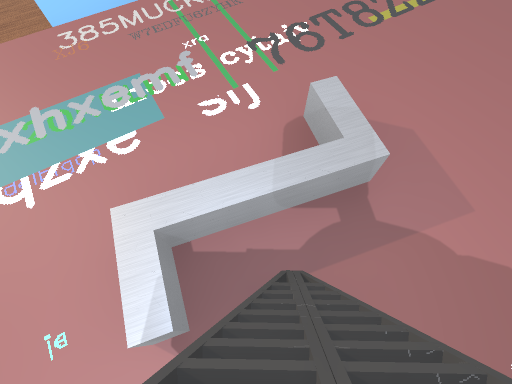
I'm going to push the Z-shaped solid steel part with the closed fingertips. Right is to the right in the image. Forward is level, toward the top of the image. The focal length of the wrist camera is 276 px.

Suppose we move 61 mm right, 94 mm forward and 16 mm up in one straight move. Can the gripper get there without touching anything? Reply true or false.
false

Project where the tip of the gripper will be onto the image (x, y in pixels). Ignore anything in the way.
[404, 91]

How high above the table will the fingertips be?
25 mm

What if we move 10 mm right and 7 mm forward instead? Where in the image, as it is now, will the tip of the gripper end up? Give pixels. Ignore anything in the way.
[313, 273]
